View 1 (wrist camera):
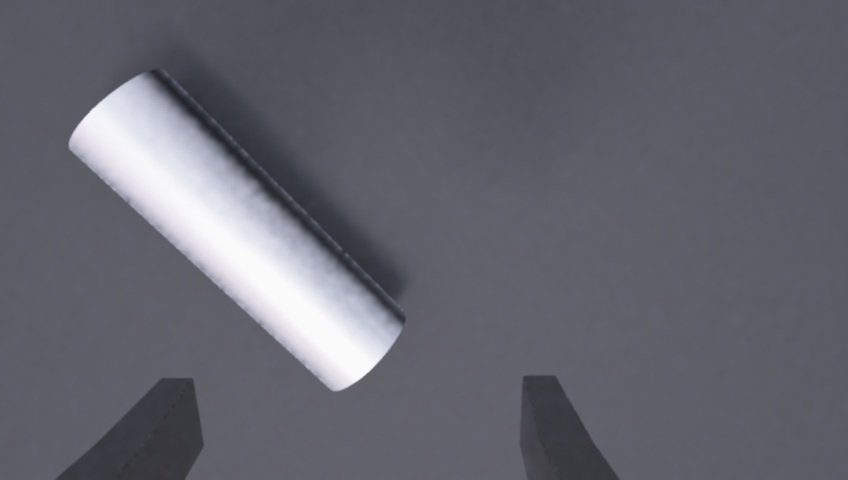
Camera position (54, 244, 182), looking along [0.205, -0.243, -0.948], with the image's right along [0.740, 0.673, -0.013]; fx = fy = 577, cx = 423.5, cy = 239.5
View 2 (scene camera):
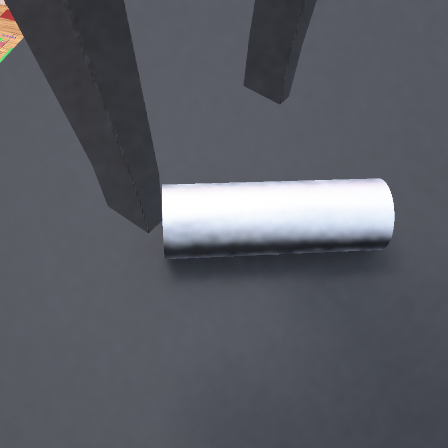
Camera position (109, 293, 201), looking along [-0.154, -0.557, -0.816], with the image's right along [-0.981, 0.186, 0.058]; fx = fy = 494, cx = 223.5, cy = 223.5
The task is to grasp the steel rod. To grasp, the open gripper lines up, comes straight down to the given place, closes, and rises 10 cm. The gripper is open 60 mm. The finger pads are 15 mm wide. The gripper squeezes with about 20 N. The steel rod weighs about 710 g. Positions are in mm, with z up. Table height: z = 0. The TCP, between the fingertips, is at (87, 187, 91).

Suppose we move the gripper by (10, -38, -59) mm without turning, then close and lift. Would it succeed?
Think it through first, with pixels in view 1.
Open fingertips: (228, 392) and (426, 391)
Their height above the table: 32 mm
Way in: clear.
The fingers overlap it by 2 mm from their tips.
They meet a corner or a slope.
That's too steep for friction to hold.
Answer: No
